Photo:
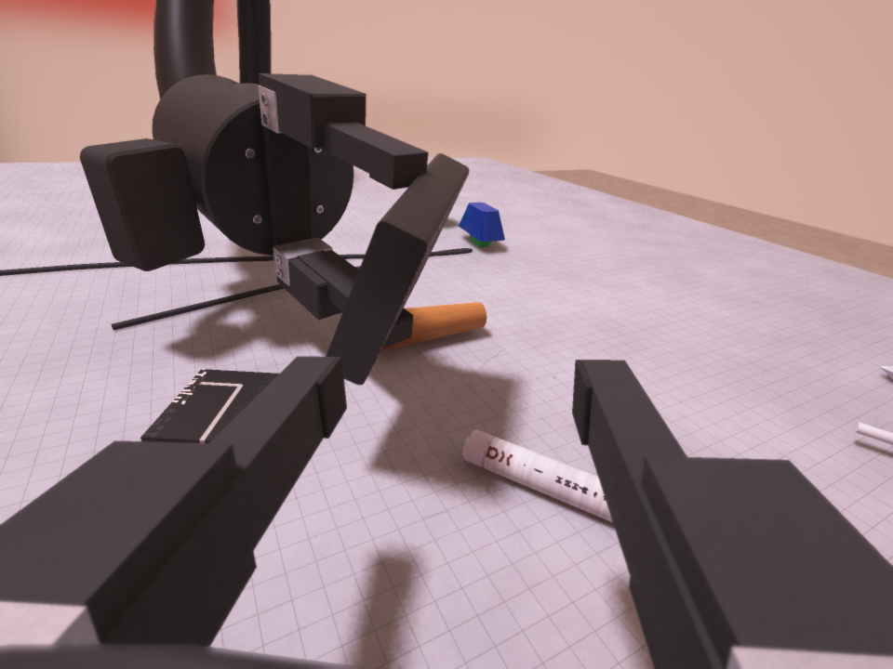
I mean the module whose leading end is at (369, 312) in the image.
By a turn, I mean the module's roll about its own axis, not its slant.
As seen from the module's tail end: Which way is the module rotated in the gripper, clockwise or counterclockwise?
Counterclockwise
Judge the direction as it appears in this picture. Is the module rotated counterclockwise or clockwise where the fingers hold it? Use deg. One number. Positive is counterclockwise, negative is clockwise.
-18
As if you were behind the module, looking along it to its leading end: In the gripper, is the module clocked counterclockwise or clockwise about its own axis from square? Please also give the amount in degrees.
Counterclockwise, 18°
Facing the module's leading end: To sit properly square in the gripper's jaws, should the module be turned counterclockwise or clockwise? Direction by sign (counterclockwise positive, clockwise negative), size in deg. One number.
18
